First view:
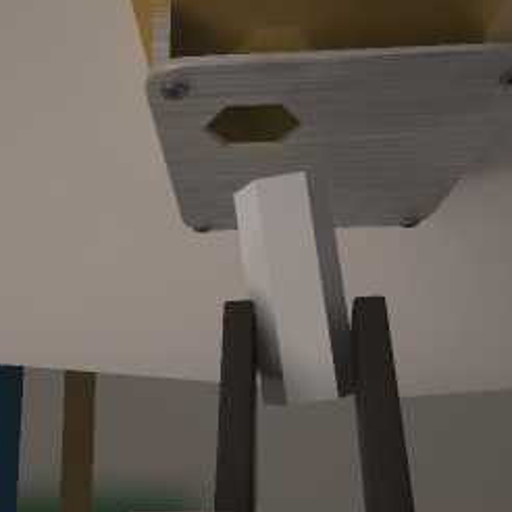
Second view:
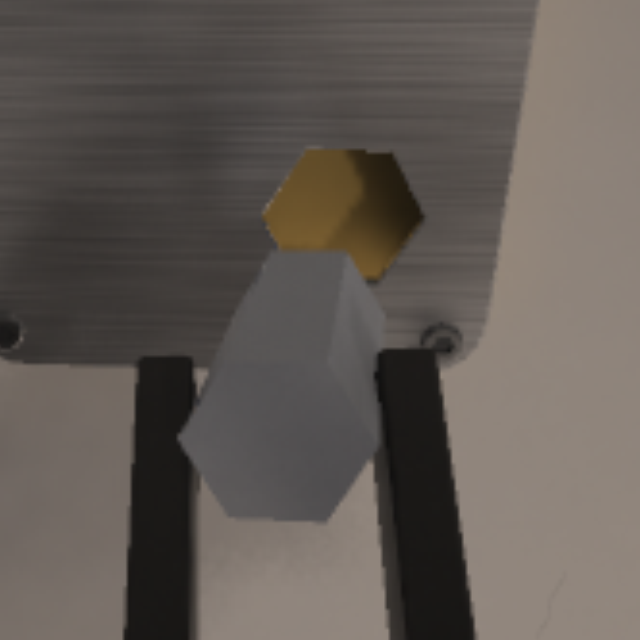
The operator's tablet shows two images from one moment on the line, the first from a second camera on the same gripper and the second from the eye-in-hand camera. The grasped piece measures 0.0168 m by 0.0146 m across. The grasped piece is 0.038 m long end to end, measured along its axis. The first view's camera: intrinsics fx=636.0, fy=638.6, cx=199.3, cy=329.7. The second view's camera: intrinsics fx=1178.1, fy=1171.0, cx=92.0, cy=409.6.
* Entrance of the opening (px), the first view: x=253, y=129
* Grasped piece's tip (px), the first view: x=279, y=186
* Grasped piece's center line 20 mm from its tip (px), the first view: x=296, y=297
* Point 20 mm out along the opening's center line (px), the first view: x=255, y=228
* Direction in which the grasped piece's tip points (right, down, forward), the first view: [-0.14, -0.99, 0.05]
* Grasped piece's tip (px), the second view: x=308, y=314
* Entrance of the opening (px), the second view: x=342, y=218
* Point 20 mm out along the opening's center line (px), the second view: x=356, y=285
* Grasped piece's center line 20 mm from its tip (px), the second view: x=294, y=372
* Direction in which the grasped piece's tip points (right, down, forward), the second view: [0.24, -0.36, 0.90]
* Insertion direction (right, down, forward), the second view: [0.11, -0.50, 0.86]
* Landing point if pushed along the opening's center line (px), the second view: x=302, y=264
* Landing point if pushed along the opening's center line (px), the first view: x=278, y=111

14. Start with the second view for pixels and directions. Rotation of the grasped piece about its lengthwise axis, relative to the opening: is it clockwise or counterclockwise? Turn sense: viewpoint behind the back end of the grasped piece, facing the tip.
Counterclockwise

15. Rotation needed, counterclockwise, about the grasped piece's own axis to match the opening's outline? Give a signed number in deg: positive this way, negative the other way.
-4

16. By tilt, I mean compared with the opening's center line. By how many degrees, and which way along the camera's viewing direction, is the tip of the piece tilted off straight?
10° away from the camera

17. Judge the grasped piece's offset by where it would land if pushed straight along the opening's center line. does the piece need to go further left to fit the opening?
no

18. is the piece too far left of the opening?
yes

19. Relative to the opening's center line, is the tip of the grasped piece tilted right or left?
Right

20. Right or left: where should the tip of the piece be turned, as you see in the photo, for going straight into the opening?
left

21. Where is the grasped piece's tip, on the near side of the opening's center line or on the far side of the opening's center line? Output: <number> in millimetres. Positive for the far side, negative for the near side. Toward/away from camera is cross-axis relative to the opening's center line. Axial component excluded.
5.0

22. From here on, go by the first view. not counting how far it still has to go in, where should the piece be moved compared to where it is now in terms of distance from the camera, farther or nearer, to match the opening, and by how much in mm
farther, 5.9 mm
